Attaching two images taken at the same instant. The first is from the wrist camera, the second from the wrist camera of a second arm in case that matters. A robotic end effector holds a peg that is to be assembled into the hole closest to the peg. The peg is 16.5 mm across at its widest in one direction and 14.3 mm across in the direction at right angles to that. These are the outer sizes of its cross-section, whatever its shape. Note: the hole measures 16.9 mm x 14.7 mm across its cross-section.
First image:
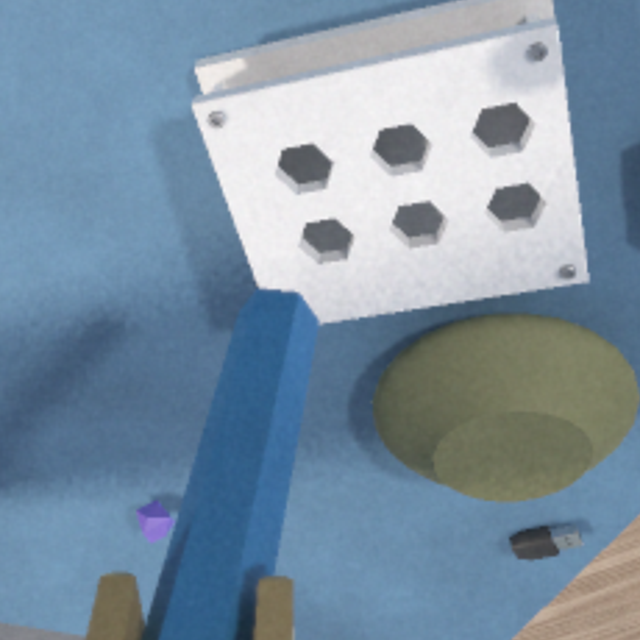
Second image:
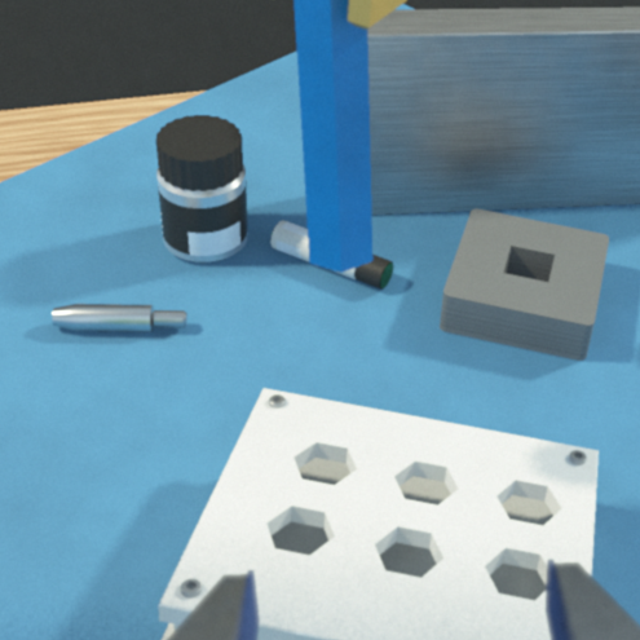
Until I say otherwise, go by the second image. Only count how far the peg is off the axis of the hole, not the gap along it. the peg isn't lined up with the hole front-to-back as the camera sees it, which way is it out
back, away from the camera

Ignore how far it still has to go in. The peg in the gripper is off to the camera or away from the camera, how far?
Away from the camera, 2 mm.

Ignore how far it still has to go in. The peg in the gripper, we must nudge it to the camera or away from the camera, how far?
To the camera, 2 mm.

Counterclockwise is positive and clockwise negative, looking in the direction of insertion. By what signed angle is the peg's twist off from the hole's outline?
-16°

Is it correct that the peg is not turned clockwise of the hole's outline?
No

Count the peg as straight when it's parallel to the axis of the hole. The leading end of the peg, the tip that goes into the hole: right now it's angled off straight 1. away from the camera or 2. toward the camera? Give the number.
1

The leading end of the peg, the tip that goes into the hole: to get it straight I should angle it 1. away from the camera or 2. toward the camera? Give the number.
2

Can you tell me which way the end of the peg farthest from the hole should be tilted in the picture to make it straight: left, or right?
Right
